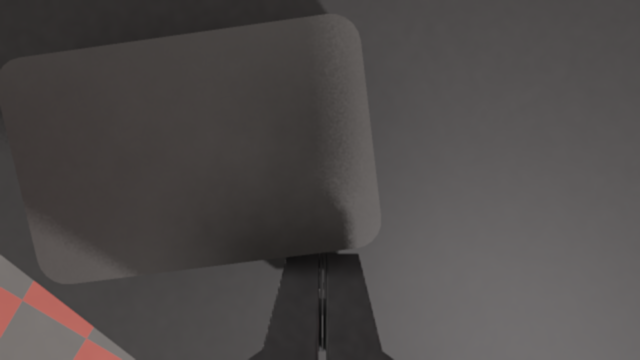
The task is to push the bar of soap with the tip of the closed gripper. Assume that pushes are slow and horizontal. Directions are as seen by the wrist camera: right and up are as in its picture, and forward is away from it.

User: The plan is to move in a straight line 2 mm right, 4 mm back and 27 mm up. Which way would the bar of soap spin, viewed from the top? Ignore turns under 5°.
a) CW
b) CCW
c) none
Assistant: b

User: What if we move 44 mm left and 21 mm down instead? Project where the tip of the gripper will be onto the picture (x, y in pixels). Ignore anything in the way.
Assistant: [176, 348]

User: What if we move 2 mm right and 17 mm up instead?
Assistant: [331, 220]
